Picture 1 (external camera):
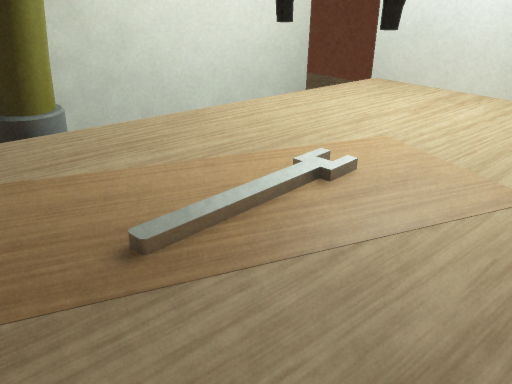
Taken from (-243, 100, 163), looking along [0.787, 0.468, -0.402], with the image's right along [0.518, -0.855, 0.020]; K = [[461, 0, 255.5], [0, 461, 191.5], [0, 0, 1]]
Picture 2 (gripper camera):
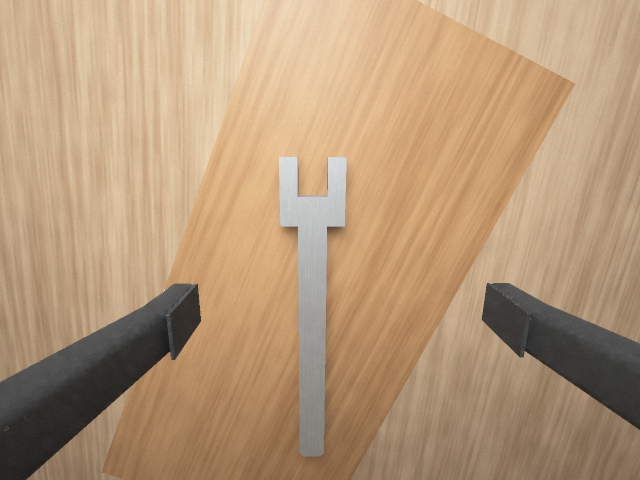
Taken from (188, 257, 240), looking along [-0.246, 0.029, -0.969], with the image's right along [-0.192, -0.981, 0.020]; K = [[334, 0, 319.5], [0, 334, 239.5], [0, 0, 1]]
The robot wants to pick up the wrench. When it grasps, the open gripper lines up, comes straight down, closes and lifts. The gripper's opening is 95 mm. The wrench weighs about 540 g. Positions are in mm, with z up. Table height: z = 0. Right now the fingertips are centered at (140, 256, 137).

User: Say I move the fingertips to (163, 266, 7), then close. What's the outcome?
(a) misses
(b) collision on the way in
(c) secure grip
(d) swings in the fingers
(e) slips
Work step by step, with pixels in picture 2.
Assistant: Open fingertips: (238, 193) and (375, 193)
Their height above the table: 7 mm
Way in: clear.
The fingers overlap it by 5 mm from their tips.
Width at the pads: 45 mm
Once gripped, the pads press on it head-on.
Weight: about 540 g
Center of mass: (312, 307), 85 mm horizontally from the middle of where it's gripped
That's more twist than the pads can resist.
Answer: d

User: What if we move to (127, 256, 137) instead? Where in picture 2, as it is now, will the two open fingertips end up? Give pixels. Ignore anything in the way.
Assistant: (210, 336) and (486, 334)

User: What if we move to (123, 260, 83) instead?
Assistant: (237, 288) and (425, 287)

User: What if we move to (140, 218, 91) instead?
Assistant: (313, 244) and (516, 244)

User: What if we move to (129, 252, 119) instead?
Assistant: (233, 305) and (474, 305)

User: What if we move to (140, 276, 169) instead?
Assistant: (74, 372) and (468, 369)

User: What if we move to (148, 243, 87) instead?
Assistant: (256, 235) and (458, 235)

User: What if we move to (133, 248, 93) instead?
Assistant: (253, 272) and (456, 271)

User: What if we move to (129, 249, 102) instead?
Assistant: (248, 287) and (462, 286)
